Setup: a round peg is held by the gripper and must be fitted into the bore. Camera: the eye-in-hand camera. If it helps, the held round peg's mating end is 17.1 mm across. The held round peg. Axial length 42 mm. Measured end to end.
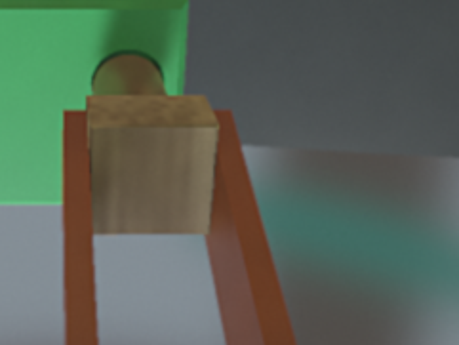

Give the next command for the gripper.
It's lined up and straight, so push it straight in.
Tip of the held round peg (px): (127, 87)
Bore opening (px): (127, 83)
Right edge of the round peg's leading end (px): (161, 79)
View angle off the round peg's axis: 25.5°
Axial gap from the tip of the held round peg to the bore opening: 2.0 mm
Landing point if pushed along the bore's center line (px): (126, 84)
